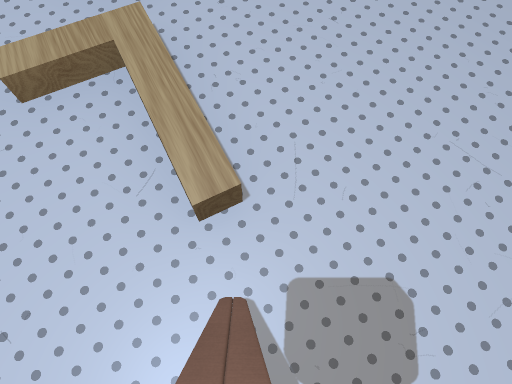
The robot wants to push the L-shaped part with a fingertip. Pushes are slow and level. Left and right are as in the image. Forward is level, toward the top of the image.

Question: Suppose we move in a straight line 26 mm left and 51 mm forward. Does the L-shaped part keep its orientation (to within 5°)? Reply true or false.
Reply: true

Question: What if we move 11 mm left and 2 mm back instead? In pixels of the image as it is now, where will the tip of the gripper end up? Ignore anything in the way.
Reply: [206, 304]

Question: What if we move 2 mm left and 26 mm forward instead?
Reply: [230, 241]
